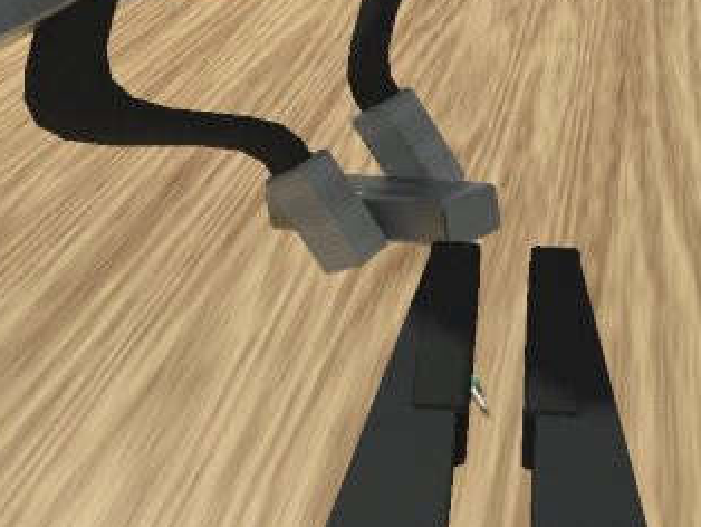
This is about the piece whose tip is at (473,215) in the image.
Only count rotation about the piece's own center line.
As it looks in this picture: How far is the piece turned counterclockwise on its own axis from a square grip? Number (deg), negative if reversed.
-17.3
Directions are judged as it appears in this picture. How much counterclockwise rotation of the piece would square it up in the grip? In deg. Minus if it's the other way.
17.3
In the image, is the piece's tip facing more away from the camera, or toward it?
toward
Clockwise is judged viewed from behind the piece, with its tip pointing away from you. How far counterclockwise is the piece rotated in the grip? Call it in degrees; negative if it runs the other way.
17.3
